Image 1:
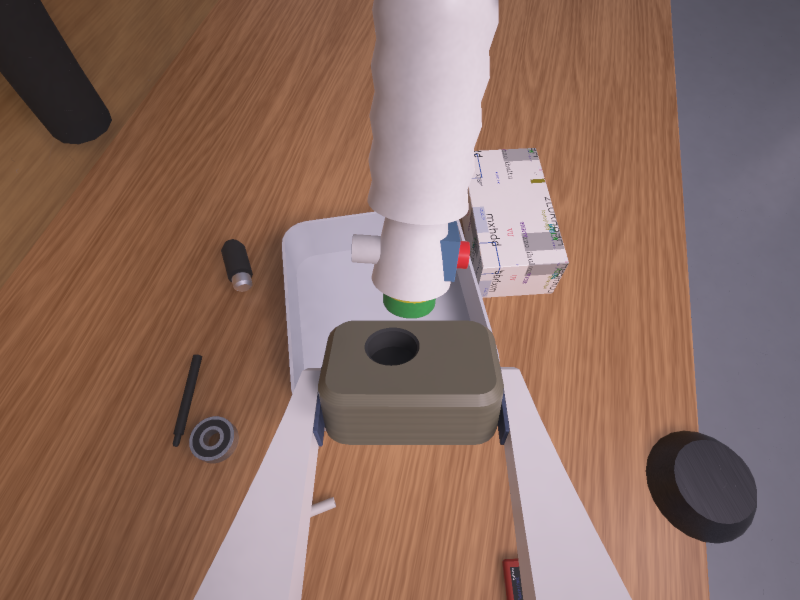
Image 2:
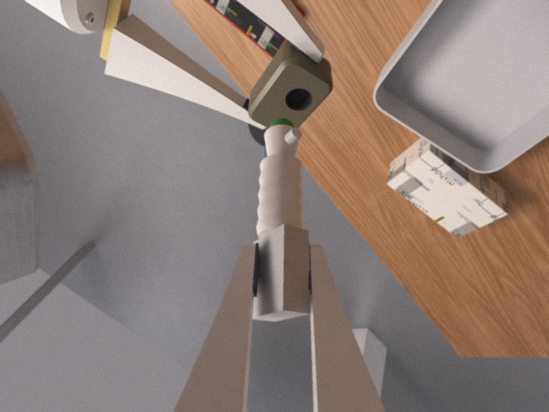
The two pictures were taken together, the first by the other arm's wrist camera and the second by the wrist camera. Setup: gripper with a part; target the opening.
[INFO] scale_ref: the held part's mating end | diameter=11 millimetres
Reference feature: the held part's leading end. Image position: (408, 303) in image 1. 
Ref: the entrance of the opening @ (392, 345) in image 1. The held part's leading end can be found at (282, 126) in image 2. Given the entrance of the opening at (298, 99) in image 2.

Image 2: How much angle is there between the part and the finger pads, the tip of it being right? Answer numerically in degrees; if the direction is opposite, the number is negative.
0
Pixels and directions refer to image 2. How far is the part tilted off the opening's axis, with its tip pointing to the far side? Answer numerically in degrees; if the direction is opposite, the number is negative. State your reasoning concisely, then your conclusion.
Tip at (282, 126)
50 mm back along its center line: (280, 224)
If it were straight, that would be at (280, 219)
The difference has a component of 6.1 px to the far side
At about 1.31 px/mm, that's 6.1 / 1.31 = 4.7 mm
Its tail end leans asin(4.7 / 50) = 5° that way, so its tip points to the near side
=> -5
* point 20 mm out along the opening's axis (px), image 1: (389, 279)
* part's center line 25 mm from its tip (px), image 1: (419, 189)
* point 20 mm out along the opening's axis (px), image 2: (299, 128)
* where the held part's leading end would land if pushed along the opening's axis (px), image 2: (282, 99)
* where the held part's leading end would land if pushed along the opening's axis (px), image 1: (409, 365)
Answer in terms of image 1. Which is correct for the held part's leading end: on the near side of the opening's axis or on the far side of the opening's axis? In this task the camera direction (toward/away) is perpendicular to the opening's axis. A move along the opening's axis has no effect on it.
near side
